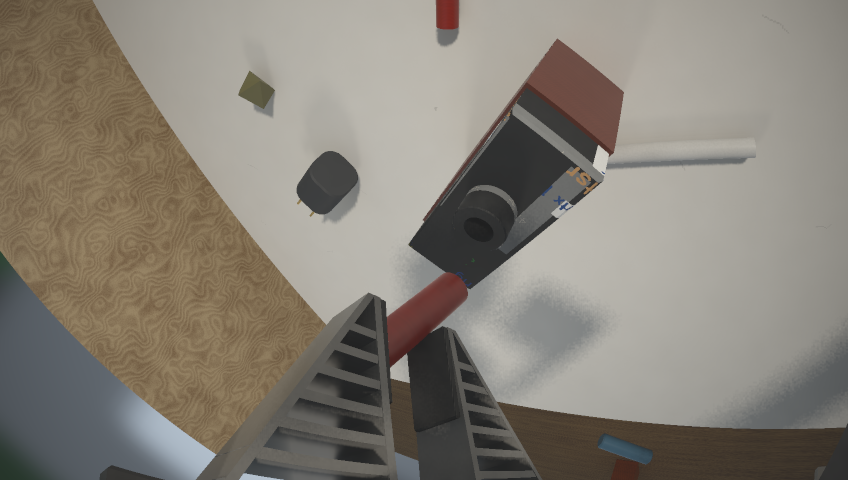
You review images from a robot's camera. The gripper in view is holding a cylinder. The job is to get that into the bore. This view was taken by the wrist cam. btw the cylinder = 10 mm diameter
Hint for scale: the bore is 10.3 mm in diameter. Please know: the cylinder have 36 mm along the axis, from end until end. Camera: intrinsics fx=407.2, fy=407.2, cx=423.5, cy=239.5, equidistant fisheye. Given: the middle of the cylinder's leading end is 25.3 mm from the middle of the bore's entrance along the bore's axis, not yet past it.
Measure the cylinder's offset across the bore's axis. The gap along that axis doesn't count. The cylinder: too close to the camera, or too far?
Too close
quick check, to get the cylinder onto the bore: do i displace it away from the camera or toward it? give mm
away from the camera, 2.1 mm
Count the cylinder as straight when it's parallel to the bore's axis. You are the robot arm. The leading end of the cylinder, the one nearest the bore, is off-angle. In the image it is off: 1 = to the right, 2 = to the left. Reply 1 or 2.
1
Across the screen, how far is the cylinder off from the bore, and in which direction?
1.9 mm to the right
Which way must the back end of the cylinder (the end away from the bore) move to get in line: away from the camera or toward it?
Away from the camera
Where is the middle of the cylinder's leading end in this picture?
[452, 288]
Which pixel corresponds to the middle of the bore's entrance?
[478, 229]
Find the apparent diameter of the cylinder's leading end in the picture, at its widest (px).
36
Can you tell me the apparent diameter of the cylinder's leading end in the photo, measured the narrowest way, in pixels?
24
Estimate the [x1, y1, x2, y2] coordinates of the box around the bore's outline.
[463, 217, 493, 241]
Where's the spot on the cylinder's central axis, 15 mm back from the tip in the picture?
[419, 316]
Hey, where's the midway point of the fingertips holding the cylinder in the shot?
[396, 324]
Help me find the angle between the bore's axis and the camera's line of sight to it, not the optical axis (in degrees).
48
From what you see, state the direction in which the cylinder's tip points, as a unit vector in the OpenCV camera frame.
[0.62, -0.40, 0.68]
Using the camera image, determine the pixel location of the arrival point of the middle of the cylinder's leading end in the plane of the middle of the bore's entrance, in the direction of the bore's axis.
[485, 229]
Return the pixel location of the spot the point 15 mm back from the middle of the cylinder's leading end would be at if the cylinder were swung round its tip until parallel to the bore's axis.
[428, 330]
